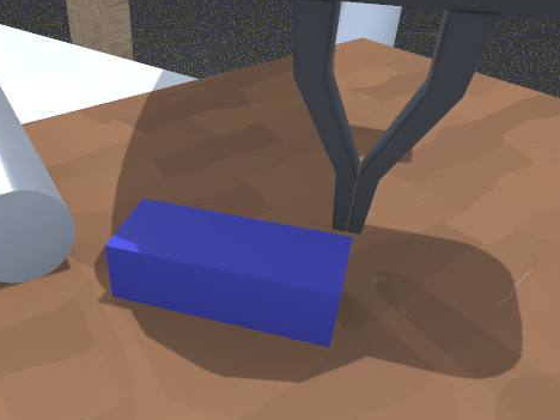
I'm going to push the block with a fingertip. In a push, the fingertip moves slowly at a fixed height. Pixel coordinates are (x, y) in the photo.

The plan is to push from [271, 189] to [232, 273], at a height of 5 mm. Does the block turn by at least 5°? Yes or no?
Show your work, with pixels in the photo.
In the photo, it goes mostly down.
The center of mass is at [229, 267]. Projected to the push's height, it's at [229, 280].
The push's line passes through the center of mass.
Pushing down, through the center of mass, slides it with almost no turn.
Answer: No
